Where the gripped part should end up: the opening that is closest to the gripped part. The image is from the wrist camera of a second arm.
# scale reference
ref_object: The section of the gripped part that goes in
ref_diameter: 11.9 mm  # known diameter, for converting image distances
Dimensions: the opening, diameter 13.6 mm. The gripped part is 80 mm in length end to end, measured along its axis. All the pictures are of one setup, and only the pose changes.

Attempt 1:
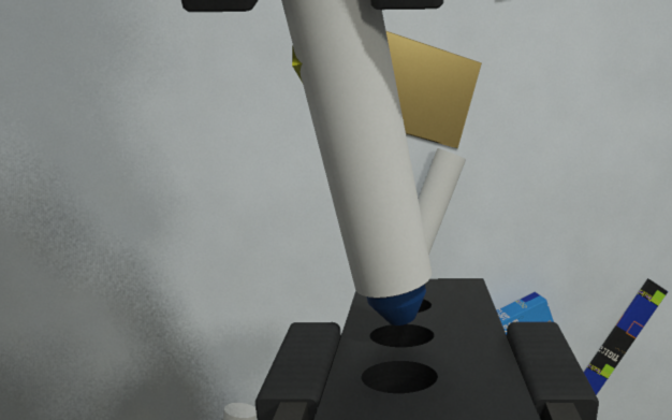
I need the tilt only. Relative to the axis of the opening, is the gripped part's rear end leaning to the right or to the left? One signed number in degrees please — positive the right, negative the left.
-11
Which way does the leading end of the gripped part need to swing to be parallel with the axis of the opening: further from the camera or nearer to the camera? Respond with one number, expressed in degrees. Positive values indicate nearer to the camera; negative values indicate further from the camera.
7
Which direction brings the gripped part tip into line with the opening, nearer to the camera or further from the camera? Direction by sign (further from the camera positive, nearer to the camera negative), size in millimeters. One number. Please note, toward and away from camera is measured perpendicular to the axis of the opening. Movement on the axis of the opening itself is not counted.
1.7
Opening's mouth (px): (401, 335)
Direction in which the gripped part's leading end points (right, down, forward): [0.20, 0.88, 0.44]
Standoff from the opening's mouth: 4.2 mm

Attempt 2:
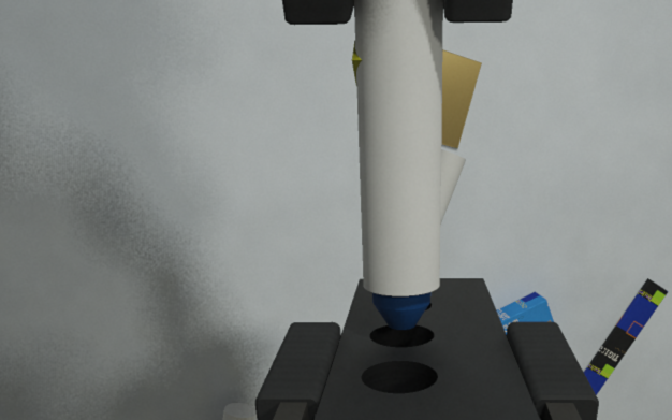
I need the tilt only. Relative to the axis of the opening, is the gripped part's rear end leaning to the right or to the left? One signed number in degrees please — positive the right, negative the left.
0
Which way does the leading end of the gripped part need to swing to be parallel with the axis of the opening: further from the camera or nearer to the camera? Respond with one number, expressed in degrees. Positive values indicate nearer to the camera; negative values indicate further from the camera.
0
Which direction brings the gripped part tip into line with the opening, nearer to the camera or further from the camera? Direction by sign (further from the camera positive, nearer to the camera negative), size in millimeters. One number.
0.0
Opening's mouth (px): (401, 335)
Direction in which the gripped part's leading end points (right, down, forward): [0.01, 0.94, 0.34]
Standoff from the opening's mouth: 2.3 mm

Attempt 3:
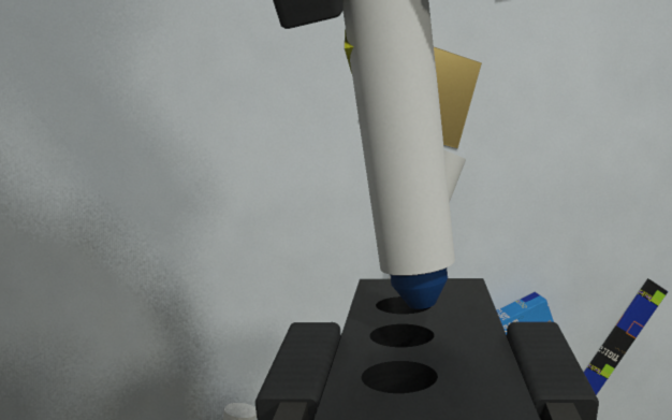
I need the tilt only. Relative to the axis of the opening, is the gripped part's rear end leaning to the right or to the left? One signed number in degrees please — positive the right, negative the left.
-7
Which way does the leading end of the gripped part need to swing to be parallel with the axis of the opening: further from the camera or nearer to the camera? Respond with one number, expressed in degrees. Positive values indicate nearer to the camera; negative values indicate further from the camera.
0
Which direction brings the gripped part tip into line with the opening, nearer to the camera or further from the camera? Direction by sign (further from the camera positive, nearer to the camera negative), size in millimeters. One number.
-3.1
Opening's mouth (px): (401, 335)
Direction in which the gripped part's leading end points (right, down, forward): [0.13, 0.93, 0.34]
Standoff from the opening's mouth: 5.7 mm

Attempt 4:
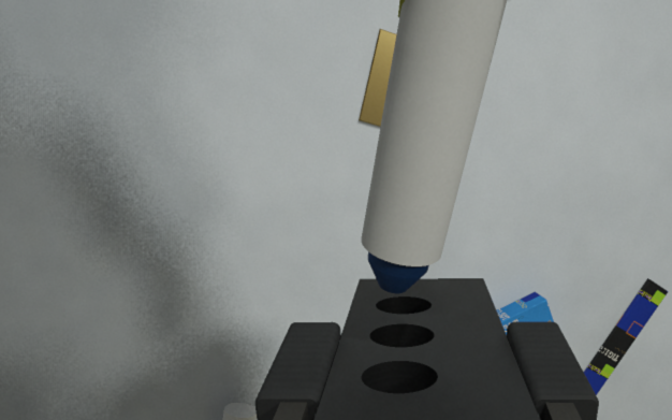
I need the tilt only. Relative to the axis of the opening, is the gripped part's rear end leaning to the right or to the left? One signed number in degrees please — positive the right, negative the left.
12
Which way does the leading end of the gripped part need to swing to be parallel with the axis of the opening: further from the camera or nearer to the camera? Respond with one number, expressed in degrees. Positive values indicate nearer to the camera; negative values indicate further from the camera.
13
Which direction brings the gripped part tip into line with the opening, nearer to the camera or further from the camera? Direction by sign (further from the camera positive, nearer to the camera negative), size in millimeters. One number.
3.6
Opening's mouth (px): (401, 335)
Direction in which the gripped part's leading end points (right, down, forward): [-0.19, 0.83, 0.53]
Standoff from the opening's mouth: 11.7 mm

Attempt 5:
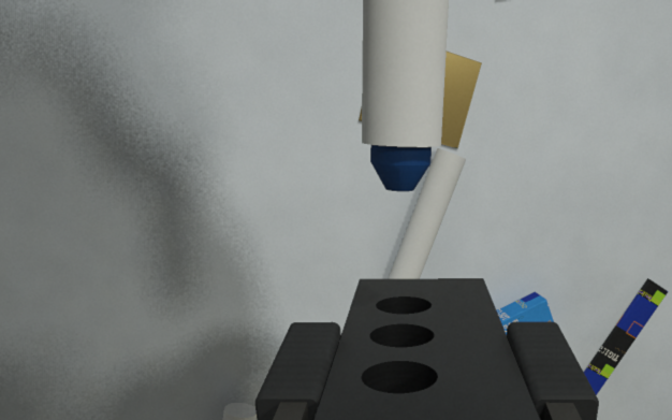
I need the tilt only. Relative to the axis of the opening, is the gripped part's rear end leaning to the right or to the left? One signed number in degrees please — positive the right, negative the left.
2
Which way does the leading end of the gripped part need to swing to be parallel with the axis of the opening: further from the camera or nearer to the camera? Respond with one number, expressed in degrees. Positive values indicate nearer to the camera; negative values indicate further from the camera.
0
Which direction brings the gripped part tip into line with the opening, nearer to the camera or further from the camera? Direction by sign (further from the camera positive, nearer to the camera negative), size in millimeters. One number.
-4.7
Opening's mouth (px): (401, 335)
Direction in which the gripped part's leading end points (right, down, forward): [-0.03, 0.94, 0.34]
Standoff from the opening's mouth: 29.4 mm
